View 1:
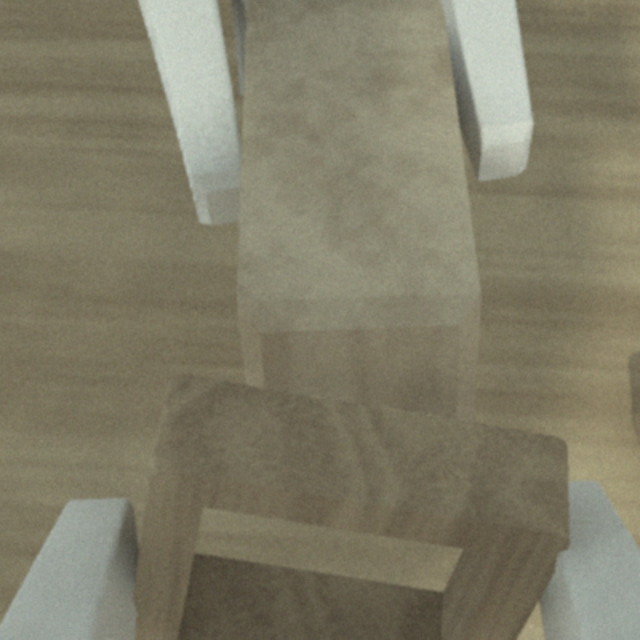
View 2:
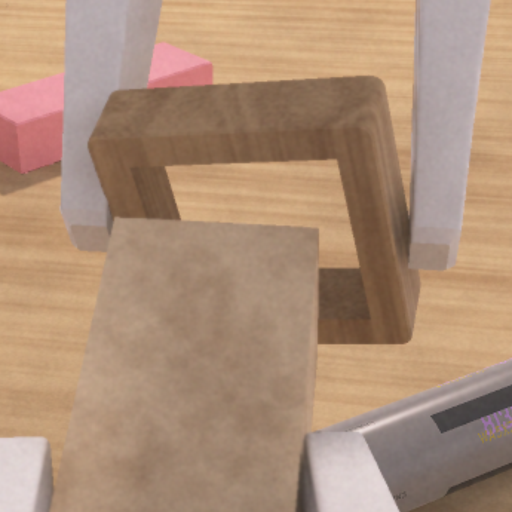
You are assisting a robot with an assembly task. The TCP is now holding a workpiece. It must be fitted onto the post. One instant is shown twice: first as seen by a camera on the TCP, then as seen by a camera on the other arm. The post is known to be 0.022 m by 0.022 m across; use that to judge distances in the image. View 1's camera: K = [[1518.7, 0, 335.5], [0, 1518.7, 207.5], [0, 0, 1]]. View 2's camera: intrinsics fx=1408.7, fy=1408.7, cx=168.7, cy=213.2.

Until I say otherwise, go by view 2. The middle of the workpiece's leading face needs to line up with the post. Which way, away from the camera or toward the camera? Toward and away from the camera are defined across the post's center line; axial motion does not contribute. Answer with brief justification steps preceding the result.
View 2: leading end at (252, 244), post at (222, 276)
View 1: leading end at (339, 507), post at (361, 394)
Let g be the gap along the axis, d the offset away from view 2's camera, and s the offset to the right in view 2
s ≈ 3.0 mm
In view 2 it looks 4.3 mm out along the axis: 0.76 g - 0.65 d + 0.01 s = 4.3
In view 1 it looks 10.2 mm out along the axis: 0.76 g + 0.64 d + 0.07 s = 10.2
Solving: g = 9.4 mm, d = 4.4 mm
So: toward

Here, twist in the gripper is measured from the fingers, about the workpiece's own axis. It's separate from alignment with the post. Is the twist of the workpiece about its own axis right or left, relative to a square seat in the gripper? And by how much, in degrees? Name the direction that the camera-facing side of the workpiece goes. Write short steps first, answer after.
Across its leading end, its midline runs from (120, 247) to (393, 242)
Square in the fingers, that would run from (116, 227) to (395, 263)
So it's rolled about 11° left
So: left, 11°

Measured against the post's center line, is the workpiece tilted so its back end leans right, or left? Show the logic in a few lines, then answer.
Leading end at (252, 244)
10 mm back along its center line: (268, 192)
If it were straight, that would be at (260, 186)
The difference has a component of 9.6 px right
At about 8.0 px/mm, that's 9.6 / 8.0 = 1.2 mm
Its back end leans asin(1.2 / 10) = 7° that way, so its leading end points left
So: right

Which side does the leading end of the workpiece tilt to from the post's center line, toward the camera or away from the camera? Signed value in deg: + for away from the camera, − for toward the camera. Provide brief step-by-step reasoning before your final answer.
Leading end at (252, 244)
10 mm back along its center line: (268, 192)
If it were straight, that would be at (260, 186)
The difference has a component of 4.2 px away from the camera
At about 5.6 px/mm, that's 4.2 / 5.6 = 0.8 mm
Its back end leans asin(0.8 / 10) = 5° that way, so its leading end points toward the camera
So: -5

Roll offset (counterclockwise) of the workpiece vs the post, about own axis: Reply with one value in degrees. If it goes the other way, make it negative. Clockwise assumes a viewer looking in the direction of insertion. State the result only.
-11
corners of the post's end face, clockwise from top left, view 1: (259, 332), (460, 325), (455, 450), (271, 457)
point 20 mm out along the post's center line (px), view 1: (370, 576)
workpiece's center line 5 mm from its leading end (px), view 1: (334, 556)
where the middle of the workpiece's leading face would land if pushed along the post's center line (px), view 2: (245, 304)
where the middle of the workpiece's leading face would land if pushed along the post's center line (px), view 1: (336, 427)
